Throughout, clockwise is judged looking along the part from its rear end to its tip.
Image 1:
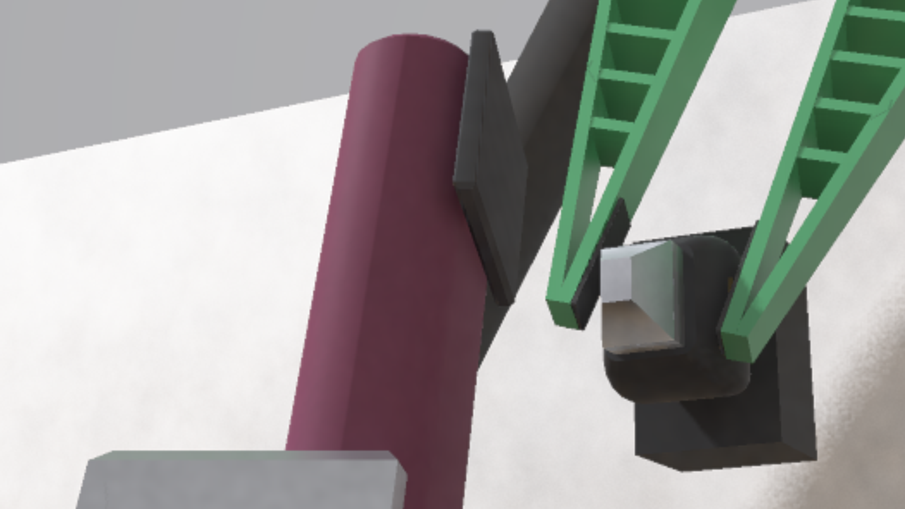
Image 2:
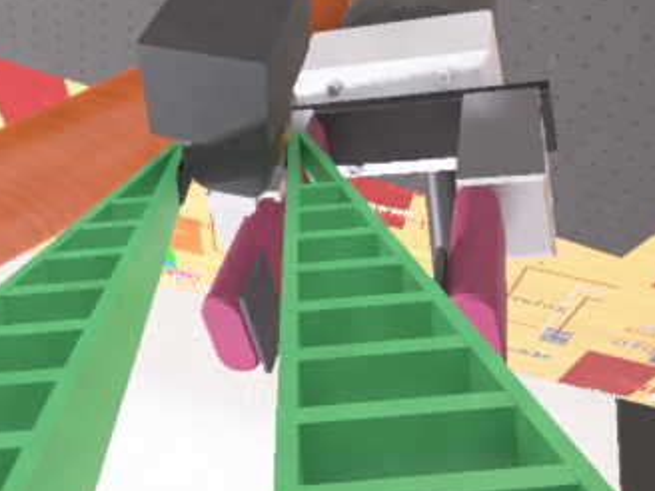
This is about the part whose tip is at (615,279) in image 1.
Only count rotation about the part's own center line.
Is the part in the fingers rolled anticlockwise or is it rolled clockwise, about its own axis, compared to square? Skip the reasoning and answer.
Clockwise
